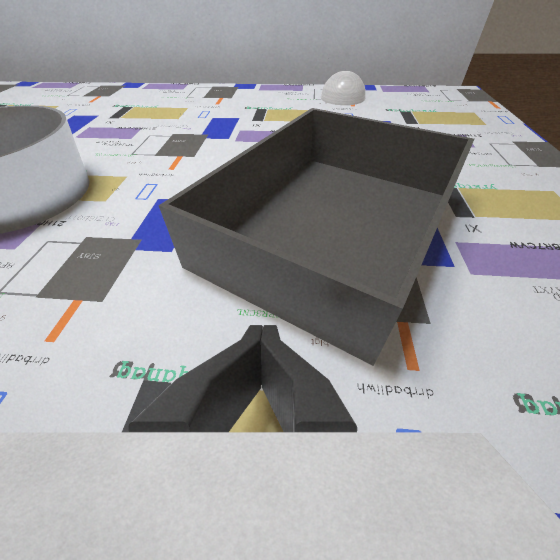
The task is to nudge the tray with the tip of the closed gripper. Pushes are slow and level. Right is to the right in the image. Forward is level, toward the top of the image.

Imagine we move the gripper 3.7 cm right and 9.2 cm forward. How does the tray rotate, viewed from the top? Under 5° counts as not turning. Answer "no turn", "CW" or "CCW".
no turn

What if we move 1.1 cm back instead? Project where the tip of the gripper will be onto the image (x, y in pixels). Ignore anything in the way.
[262, 370]

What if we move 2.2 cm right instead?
[308, 347]

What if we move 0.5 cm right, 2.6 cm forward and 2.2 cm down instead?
[275, 326]

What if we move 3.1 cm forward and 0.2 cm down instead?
[265, 299]

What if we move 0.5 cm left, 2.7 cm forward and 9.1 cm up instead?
[232, 125]

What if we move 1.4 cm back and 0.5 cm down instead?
[262, 380]
